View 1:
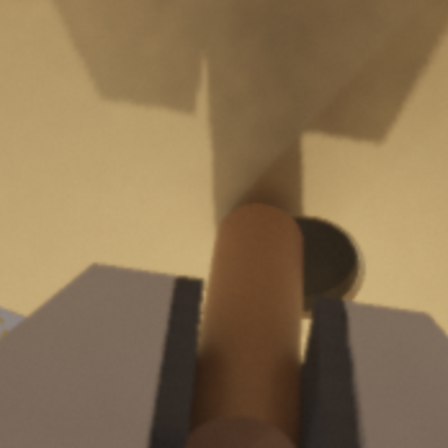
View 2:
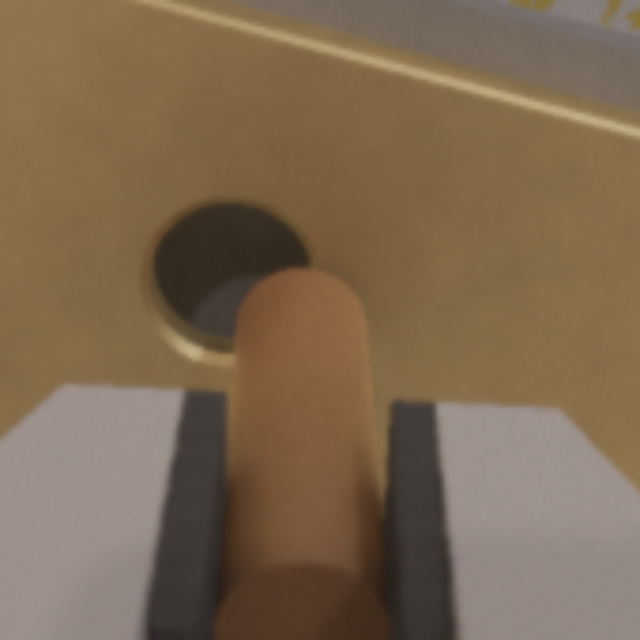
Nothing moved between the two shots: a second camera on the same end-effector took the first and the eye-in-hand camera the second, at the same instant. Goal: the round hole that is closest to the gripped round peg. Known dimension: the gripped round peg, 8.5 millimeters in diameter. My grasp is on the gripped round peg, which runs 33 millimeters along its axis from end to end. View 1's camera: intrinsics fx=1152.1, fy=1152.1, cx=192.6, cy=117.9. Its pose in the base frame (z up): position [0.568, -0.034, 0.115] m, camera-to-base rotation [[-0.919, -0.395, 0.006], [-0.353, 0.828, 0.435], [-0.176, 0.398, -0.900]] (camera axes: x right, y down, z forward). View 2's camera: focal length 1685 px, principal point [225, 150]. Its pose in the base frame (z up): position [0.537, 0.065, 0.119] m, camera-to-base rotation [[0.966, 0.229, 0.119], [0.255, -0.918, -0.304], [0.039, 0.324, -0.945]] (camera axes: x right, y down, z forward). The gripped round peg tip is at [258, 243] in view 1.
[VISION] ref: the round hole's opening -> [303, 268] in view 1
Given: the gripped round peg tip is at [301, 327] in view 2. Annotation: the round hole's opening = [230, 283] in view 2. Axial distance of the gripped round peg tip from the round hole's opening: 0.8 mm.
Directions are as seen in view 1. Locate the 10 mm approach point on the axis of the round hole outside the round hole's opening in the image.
[303, 329]
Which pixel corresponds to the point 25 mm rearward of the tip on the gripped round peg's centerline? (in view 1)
[244, 400]
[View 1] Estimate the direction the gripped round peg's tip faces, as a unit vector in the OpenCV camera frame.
[0.09, -0.38, 0.92]
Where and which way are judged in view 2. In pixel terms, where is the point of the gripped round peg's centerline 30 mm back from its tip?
[302, 604]
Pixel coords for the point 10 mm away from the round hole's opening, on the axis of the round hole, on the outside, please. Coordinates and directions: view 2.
[222, 345]
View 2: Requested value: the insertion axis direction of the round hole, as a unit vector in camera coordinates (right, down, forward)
[0.05, -0.30, 0.95]
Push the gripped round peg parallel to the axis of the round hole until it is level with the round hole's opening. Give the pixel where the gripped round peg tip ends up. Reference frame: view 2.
[301, 322]
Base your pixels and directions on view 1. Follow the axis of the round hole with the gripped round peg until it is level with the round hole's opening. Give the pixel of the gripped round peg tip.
[259, 239]
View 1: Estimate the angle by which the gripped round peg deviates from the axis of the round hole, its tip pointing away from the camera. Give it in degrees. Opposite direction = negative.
3
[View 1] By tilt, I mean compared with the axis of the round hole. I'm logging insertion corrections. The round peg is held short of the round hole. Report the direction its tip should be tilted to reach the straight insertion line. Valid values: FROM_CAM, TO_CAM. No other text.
TO_CAM
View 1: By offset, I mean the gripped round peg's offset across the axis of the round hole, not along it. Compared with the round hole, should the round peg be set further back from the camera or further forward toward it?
Further back
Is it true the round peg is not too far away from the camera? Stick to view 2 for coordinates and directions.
No
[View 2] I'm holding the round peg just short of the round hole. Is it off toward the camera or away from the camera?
It's off away from the camera.
